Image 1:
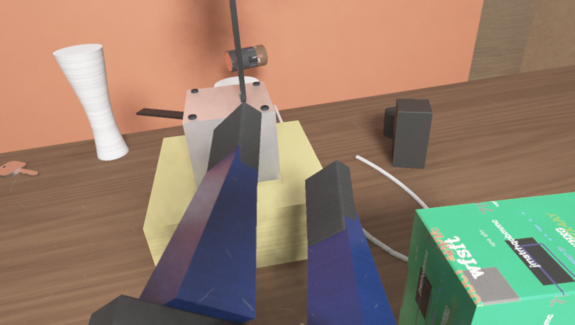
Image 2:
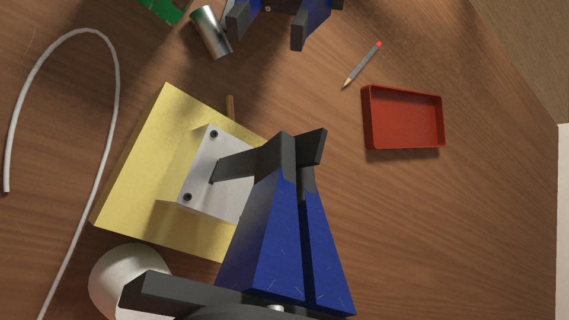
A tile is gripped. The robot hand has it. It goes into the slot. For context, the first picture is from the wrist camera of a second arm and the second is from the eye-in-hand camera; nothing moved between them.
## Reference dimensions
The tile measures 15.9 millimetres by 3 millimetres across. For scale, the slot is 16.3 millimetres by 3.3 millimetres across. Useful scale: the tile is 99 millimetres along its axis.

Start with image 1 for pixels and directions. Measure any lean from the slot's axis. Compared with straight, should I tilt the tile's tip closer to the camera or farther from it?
Closer to the camera.
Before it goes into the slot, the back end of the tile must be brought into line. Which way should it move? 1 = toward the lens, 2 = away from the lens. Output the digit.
2
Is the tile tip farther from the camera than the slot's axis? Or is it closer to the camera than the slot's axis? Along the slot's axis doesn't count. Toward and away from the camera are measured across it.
closer
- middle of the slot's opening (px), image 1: (242, 97)
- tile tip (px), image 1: (243, 95)
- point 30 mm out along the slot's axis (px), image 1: (236, 50)
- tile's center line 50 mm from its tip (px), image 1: (233, 12)
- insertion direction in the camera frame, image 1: [0.06, 0.86, 0.51]
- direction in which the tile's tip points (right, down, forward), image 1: [0.04, 0.82, 0.57]
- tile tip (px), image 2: (216, 170)
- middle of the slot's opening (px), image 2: (215, 172)
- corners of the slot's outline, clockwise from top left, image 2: (217, 160), (222, 162), (213, 184), (208, 183)
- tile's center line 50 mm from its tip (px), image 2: (257, 160)
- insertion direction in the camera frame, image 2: [-0.59, 0.07, 0.80]
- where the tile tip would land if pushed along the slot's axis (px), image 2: (215, 170)
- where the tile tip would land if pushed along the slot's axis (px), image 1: (243, 98)
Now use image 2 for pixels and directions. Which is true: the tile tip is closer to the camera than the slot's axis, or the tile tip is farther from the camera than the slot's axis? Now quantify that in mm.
farther, 0.2 mm
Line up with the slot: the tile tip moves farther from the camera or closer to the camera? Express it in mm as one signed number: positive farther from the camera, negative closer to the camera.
-0.2
